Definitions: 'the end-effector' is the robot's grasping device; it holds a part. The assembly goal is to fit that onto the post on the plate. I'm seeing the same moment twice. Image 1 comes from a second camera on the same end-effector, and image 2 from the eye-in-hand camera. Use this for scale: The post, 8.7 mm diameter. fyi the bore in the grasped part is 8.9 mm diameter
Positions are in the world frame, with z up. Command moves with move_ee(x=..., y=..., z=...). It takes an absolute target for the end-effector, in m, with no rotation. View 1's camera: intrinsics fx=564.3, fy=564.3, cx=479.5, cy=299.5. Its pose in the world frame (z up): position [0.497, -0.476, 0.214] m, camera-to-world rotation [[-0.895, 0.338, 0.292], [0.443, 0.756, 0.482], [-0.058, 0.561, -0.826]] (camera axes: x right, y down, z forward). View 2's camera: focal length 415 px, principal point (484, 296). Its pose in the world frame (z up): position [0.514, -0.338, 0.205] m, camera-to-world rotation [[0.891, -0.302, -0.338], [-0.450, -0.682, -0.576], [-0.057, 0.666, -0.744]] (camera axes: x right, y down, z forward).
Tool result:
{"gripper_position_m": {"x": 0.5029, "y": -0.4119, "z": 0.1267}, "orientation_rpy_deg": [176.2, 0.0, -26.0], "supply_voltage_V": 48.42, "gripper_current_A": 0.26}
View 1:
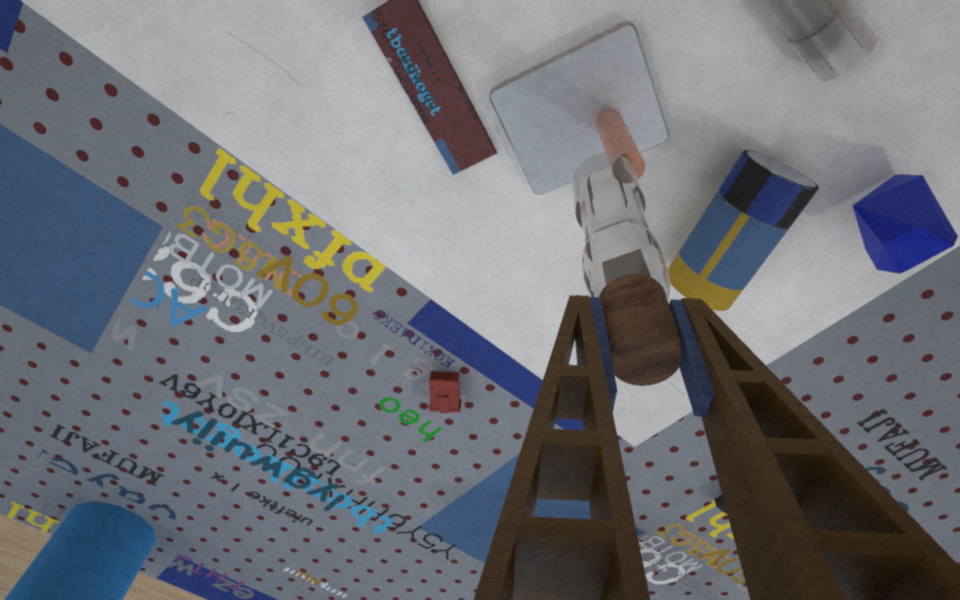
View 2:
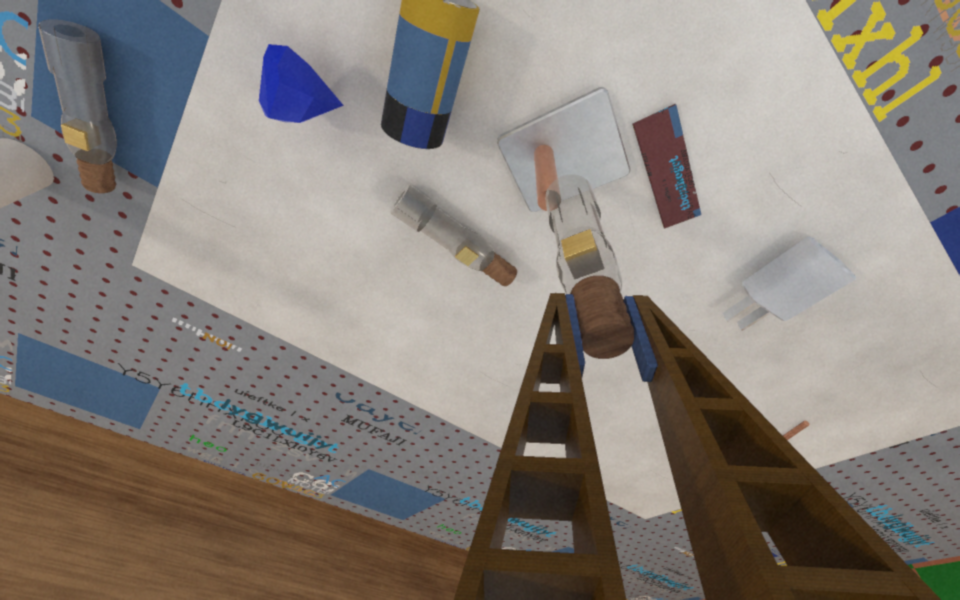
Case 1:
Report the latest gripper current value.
0.26 A

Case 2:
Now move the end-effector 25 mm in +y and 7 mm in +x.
move_ee(x=0.5099, y=-0.3869, z=0.1267)

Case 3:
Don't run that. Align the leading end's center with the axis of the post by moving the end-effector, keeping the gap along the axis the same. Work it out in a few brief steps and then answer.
Now at {"x": 0.5029, "y": -0.4119, "z": 0.1267}
Move by {"x": -0.0073, "y": 0.0000, "z": 0.0000}
x: 0.5029 - 0.0073 = 0.4956
y: -0.4119 + 0.0000 = -0.4119
z: 0.1267 + 0.0000 = 0.1267
So: move_ee(x=0.4956, y=-0.4119, z=0.1267)
